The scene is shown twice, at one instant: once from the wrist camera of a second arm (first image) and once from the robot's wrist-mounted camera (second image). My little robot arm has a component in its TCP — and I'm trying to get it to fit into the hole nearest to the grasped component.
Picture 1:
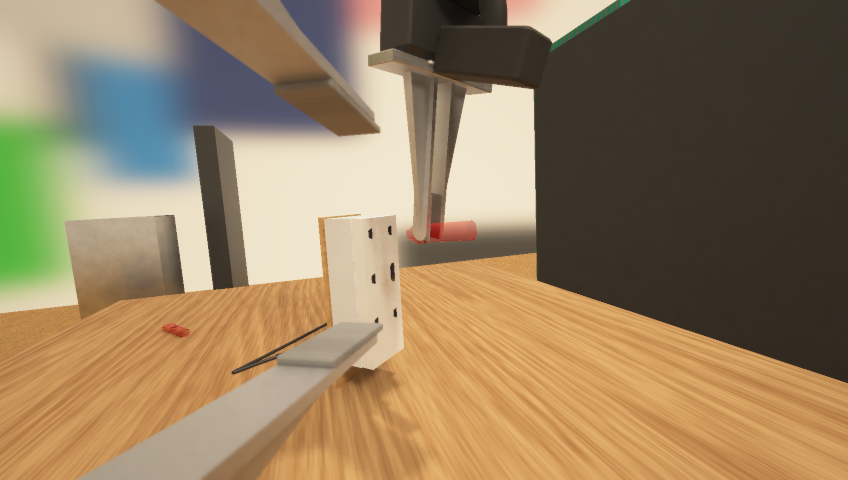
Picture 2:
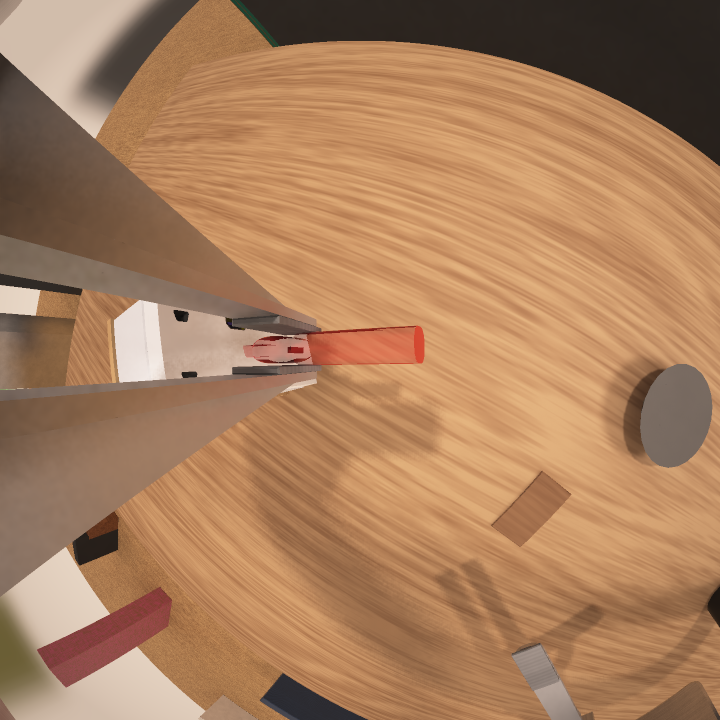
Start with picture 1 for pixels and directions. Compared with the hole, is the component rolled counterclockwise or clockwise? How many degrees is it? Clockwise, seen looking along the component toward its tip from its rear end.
clockwise, 1°

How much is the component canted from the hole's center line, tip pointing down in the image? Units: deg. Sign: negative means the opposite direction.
2

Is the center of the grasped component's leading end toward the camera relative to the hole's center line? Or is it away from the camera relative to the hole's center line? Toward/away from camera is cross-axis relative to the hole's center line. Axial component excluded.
away

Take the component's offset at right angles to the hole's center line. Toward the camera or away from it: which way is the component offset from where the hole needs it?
Away

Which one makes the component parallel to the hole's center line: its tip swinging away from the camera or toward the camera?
toward

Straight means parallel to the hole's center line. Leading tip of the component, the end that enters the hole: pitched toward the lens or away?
Away

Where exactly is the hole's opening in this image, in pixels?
(370, 233)

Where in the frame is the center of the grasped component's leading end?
(408, 233)

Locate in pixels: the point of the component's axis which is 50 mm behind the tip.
(464, 230)

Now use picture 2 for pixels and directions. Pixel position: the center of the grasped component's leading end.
(250, 351)

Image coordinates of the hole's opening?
(190, 377)

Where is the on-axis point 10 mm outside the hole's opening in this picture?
(206, 371)

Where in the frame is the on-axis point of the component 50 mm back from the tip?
(397, 345)

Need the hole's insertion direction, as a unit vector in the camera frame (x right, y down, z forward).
[-0.91, 0.25, 0.33]

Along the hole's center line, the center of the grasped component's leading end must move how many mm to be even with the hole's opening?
32.9 mm

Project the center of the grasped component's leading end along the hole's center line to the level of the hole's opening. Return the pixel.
(189, 374)

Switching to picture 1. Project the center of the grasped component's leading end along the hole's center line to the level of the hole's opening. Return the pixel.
(371, 233)
